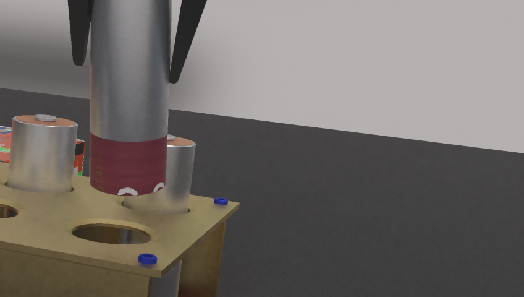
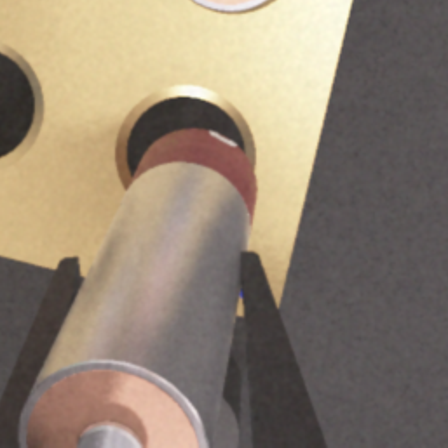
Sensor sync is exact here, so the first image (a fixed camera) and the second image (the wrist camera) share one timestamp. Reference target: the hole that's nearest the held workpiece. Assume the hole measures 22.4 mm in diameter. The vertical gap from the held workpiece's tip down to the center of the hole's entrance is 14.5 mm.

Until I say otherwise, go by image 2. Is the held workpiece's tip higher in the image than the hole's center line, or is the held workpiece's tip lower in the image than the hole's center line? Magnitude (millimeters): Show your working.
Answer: Tip at x=196, y=185, hole at x=185, y=155
Gap along the axis ≈ 14.5 mm
Pushed straight in, it lands at x=201, y=164
Its miss has a component of 8.7 px down in the image
Scale that way ≈ 5.28 px/mm
Offset = 8.7 / 5.28 = 1.6 mm
Answer: Lower, 1.6 mm
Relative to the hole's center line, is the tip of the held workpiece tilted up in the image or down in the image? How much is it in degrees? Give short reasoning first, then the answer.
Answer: Tip at x=196, y=185
50 mm back along its center line: x=145, y=346
If it were straight, that would be at x=170, y=292
The difference has a component of 57.3 px down in the image
At about 7.79 px/mm, that's 57.3 / 7.79 = 7.4 mm
Its rear end leans asin(7.4 / 50) = 9° that way, so its tip points up in the image
Answer: Up, 9 degrees
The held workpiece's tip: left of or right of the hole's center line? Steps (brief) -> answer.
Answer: Tip at x=196, y=185, hole at x=185, y=155
Gap along the axis ≈ 14.5 mm
Pushed straight in, it lands at x=201, y=164
Its miss has a component of 16.7 px right
Scale that way ≈ 5.37 px/mm
Offset = 16.7 / 5.37 = 3.1 mm
Answer: Right
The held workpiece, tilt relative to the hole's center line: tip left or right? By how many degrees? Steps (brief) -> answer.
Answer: Tip at x=196, y=185
50 mm back along its center line: x=145, y=346
If it were straight, that would be at x=170, y=292
The difference has a component of 26.3 px left
At about 7.98 px/mm, that's 26.3 / 7.98 = 3.3 mm
Its rear end leans asin(3.3 / 50) = 4° that way, so its tip points right
Answer: Right, 4 degrees
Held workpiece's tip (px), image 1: x=127, y=183
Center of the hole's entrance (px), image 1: x=112, y=230
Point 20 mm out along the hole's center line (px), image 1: x=119, y=161
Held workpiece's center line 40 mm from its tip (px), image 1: x=131, y=40
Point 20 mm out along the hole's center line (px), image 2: x=176, y=184
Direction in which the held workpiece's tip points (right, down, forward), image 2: [0.16, -0.21, 0.96]
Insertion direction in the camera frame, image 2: [0.10, -0.07, 0.99]
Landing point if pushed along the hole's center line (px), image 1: x=122, y=233
